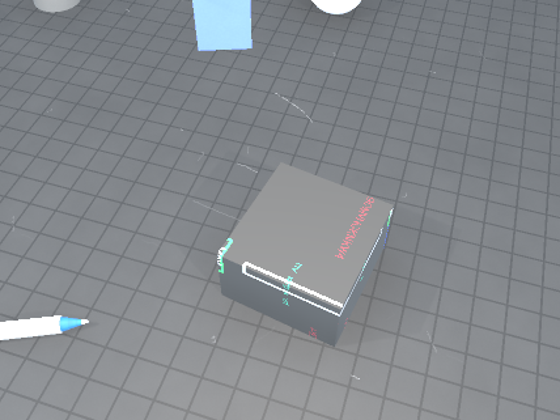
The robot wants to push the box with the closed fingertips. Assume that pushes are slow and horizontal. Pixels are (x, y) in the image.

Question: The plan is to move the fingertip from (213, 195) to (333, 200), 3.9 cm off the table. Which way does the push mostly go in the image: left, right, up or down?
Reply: right

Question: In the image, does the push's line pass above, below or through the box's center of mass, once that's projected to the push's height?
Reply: Above it

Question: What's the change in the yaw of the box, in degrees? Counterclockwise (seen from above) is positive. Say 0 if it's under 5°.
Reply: -44
